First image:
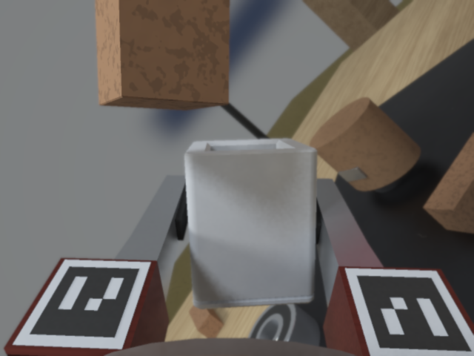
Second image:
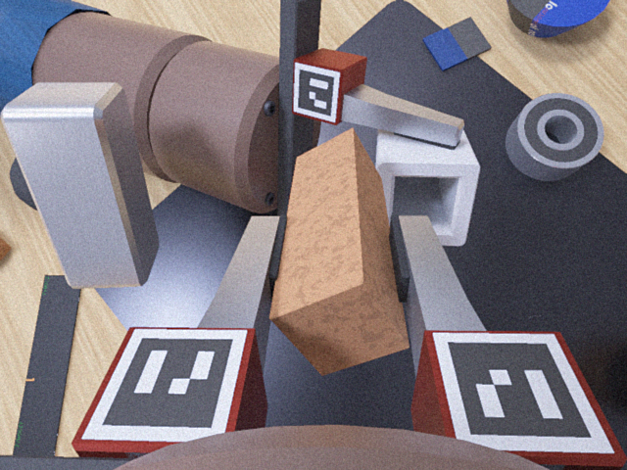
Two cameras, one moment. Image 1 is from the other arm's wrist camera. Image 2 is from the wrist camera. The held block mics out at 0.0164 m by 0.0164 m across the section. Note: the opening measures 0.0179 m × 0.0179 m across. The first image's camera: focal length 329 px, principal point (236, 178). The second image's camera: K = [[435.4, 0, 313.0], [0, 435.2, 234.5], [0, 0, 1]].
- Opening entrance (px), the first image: (246, 144)
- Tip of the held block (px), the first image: (160, 105)
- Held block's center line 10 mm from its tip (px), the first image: (159, 42)
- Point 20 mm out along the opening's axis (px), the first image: (244, 59)
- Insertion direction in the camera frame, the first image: [0.03, 0.98, 0.21]
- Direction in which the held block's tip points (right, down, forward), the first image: [-0.01, 0.99, 0.13]
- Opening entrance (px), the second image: (423, 206)
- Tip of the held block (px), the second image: (339, 167)
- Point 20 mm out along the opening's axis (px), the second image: (430, 244)
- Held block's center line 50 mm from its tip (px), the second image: (340, 305)
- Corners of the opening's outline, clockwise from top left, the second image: (395, 177), (459, 179), (450, 232), (390, 230)
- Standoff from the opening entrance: 9.6 mm
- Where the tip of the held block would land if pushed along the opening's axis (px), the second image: (342, 153)
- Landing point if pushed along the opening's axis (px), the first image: (164, 162)

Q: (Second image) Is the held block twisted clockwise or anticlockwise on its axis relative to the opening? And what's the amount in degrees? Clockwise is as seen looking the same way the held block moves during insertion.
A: Anticlockwise, 29°

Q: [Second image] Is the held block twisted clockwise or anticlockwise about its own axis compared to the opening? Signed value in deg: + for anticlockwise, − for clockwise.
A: 29

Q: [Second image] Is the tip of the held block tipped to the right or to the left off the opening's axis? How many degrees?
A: Left, 4°

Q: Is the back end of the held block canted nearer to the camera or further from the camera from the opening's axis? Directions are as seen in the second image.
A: Further

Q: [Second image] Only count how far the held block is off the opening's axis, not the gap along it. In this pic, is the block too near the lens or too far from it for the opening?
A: Too near

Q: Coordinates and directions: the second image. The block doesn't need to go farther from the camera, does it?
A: Yes, it does.

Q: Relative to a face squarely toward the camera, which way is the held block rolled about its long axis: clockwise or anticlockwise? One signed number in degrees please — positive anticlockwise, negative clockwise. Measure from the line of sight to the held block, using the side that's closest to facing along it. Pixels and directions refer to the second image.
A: 29

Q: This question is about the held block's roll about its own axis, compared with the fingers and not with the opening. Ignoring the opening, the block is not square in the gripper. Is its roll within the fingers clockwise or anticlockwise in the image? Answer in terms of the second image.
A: Anticlockwise

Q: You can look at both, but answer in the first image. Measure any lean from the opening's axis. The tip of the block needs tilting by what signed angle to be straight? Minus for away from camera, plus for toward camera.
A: -4°
